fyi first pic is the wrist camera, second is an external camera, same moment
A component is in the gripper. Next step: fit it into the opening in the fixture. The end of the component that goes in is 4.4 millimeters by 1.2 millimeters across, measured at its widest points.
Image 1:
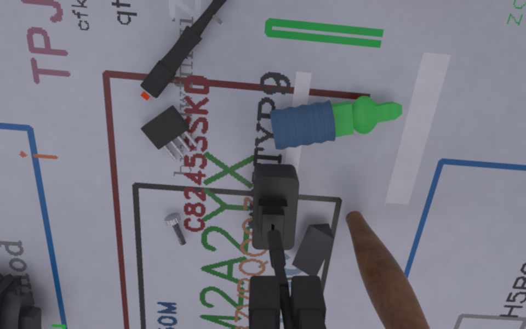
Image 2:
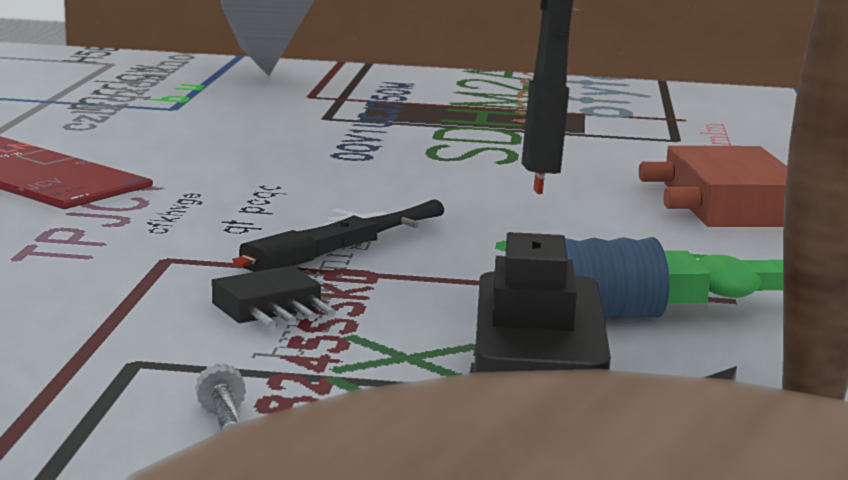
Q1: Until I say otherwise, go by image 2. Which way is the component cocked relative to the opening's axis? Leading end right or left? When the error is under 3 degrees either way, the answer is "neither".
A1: neither
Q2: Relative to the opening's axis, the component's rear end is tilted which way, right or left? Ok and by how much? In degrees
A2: Right, 2 degrees
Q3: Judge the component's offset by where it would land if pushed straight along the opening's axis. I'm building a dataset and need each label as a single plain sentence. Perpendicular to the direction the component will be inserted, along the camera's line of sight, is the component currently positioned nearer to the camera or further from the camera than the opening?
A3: It is positioned further from the camera.
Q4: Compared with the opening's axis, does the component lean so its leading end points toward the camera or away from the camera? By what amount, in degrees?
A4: Toward, 4 degrees
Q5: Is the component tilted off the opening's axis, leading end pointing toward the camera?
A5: Yes
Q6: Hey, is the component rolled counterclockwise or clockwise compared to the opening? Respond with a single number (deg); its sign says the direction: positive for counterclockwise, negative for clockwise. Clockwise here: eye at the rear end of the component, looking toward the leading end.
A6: 10
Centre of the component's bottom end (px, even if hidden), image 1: (273, 234)
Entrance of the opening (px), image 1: (272, 227)
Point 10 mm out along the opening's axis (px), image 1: (273, 238)
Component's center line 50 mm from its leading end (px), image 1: (285, 304)
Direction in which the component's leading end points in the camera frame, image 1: [-0.06, -0.32, 0.95]
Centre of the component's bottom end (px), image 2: (538, 192)
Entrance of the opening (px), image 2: (536, 244)
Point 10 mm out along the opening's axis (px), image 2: (539, 196)
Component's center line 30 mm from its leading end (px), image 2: (553, 40)
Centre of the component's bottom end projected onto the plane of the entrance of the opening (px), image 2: (535, 240)
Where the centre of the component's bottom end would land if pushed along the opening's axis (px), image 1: (272, 223)
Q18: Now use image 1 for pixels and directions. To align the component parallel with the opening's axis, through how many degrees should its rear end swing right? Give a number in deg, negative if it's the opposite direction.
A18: -3
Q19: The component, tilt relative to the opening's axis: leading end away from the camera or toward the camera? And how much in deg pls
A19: Away, 4 degrees
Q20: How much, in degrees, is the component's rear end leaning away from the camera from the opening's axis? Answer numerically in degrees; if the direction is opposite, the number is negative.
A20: -4
